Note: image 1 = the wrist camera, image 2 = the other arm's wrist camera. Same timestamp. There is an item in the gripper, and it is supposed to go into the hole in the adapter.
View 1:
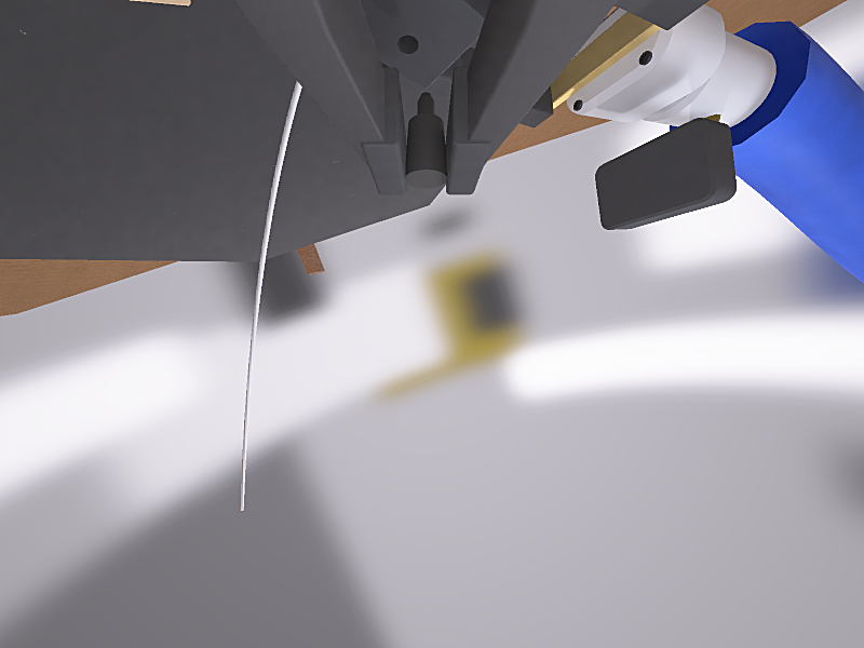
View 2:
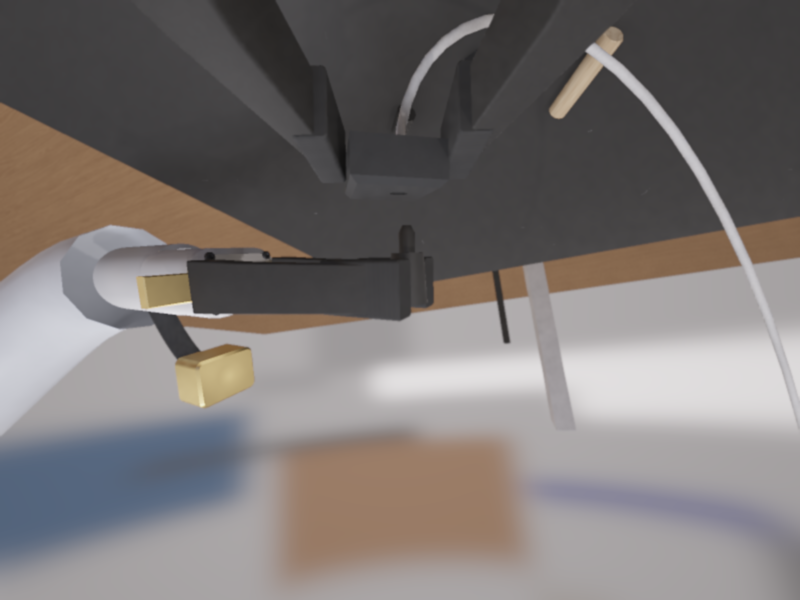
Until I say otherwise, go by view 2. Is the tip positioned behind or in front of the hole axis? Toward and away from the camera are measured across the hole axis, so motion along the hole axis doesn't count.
in front
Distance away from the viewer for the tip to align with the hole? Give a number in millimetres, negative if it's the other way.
8.3
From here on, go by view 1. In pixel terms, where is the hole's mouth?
(408, 44)
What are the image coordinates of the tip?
(425, 95)
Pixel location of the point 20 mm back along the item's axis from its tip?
(426, 150)
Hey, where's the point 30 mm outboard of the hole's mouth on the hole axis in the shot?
(408, 129)
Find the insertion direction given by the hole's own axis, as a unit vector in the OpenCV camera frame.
[0.00, -1.00, 0.05]
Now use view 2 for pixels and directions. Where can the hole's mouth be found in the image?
(398, 193)
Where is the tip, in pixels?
(406, 225)
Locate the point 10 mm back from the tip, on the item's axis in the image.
(407, 251)
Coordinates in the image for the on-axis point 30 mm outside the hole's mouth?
(397, 266)
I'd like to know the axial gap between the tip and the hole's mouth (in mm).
13.1
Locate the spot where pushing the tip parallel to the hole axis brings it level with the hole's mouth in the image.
(407, 190)
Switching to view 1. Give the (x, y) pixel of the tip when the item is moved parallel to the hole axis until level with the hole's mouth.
(425, 60)
